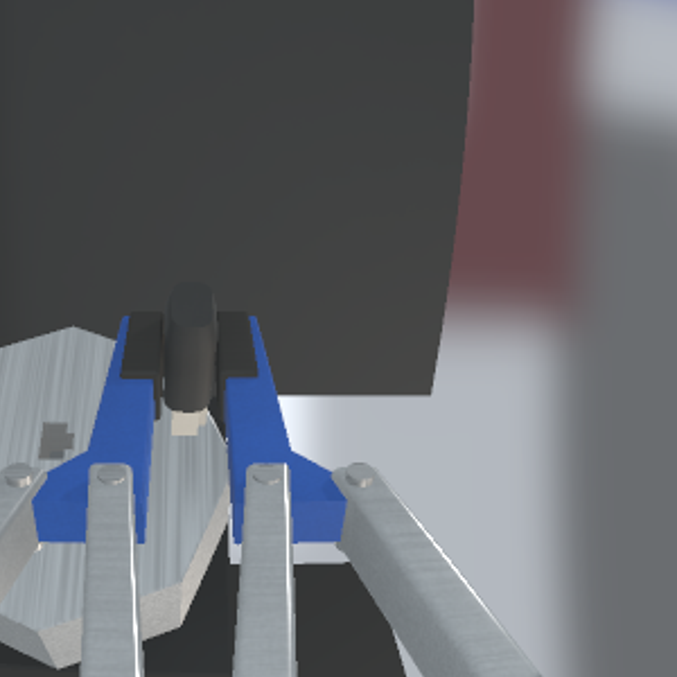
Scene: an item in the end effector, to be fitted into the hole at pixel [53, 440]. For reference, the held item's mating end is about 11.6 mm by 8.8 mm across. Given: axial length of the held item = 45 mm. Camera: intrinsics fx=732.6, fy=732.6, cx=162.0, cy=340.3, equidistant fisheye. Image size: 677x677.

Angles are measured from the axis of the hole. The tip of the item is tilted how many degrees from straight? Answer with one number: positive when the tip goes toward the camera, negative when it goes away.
-3°
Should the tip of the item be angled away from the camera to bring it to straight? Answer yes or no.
no
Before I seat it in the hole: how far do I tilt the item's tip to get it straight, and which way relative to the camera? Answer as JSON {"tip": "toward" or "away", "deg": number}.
{"tip": "toward", "deg": 3}
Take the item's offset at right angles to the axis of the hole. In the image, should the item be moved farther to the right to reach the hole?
No
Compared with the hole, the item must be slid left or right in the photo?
Left
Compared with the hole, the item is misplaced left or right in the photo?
Right
